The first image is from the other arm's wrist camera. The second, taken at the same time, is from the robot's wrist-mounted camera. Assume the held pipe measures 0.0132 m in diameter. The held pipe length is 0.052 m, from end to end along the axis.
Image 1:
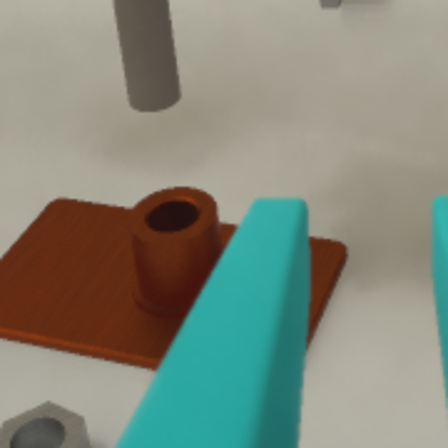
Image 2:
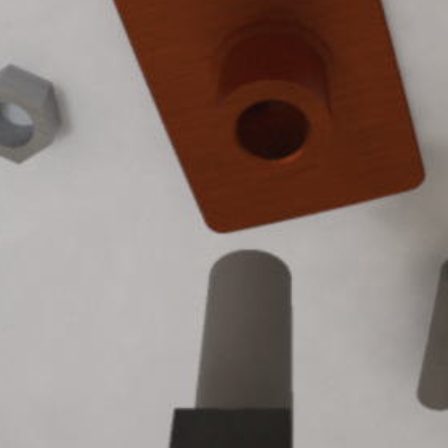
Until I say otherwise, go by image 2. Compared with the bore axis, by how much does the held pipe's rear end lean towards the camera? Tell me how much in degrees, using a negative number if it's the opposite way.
0
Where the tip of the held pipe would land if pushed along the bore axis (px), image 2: [256, 145]
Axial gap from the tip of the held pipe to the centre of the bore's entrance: 39.3 mm
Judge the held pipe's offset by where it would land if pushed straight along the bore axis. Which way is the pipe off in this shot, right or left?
It's off to the left.
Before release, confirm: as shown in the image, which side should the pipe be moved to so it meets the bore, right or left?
Right
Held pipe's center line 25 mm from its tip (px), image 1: [142, 10]
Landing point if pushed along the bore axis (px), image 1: [173, 224]
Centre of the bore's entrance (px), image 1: [172, 214]
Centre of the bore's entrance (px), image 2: [272, 133]
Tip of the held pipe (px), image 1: [155, 98]
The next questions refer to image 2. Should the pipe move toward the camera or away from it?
toward
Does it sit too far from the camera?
Yes.
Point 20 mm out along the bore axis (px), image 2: [271, 193]
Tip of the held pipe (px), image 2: [250, 279]
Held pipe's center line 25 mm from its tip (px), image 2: [244, 399]
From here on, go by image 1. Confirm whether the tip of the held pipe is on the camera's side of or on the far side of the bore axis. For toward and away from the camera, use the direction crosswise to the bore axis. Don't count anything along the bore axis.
Camera's side
